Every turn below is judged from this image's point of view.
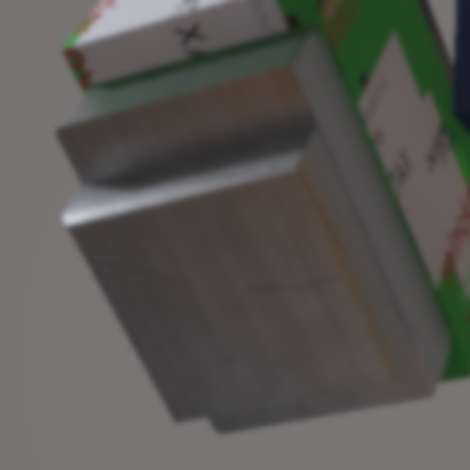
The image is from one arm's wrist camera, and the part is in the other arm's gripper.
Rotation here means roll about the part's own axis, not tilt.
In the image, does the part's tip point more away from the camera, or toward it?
toward

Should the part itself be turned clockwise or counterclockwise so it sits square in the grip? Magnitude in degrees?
14.5 degrees clockwise

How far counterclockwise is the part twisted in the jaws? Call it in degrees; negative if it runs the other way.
14.5
